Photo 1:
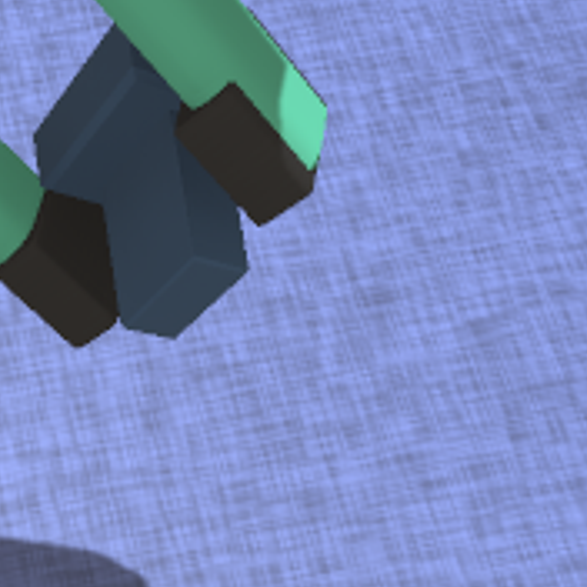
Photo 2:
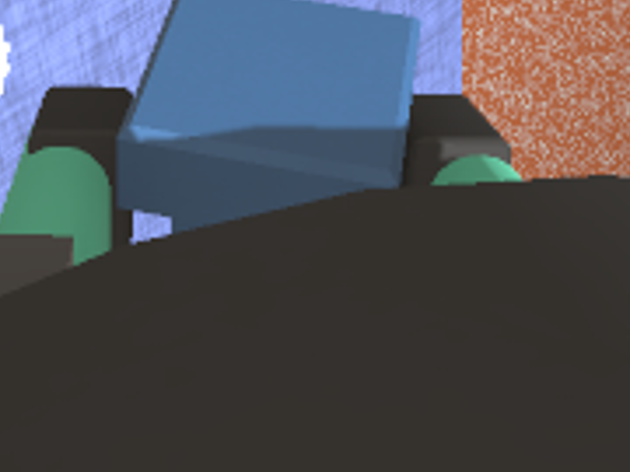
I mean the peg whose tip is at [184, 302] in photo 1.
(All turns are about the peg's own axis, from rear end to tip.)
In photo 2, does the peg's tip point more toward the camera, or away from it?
away

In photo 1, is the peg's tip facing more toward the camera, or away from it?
toward

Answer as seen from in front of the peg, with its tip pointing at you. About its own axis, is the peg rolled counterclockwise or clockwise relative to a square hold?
counterclockwise
